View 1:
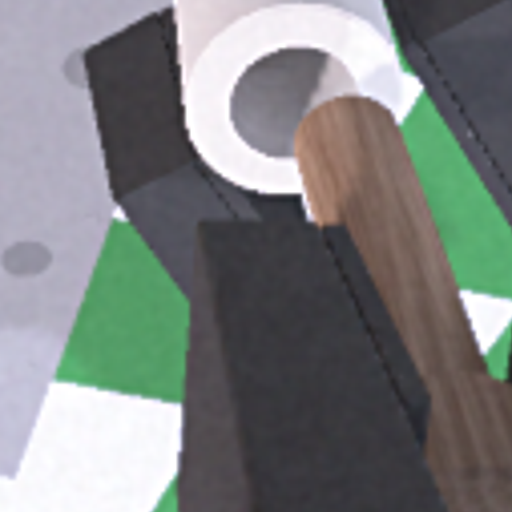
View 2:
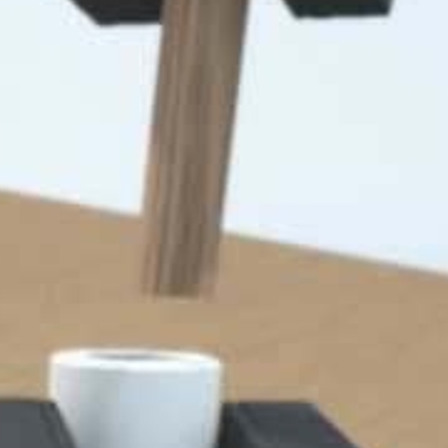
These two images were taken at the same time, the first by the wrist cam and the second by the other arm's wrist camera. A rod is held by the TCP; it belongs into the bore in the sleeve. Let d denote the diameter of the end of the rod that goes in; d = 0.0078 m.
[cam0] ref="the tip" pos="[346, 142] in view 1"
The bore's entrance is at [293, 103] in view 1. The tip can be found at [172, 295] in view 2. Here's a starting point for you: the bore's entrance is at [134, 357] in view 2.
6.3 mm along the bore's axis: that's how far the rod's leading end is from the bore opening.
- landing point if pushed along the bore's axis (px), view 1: [337, 101]
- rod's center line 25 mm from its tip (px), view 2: [203, 28]

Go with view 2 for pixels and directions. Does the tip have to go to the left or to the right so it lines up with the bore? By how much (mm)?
left, 3 mm

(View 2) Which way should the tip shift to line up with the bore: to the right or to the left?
left
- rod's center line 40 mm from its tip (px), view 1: [453, 473]
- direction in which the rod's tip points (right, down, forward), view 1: [0.02, -0.59, 0.81]
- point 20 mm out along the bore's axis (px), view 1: [319, 244]
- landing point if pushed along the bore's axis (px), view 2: [167, 359]

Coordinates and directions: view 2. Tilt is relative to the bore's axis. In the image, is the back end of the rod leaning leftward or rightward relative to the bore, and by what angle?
Rightward, 3°

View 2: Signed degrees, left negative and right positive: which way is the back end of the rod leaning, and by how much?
+3°

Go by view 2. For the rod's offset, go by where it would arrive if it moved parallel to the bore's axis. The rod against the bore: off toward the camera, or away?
toward the camera

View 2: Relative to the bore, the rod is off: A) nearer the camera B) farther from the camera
A
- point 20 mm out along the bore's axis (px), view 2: [147, 152]

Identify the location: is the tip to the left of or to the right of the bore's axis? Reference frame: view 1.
right

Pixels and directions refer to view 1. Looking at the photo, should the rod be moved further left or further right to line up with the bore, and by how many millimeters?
Further left, 3 mm
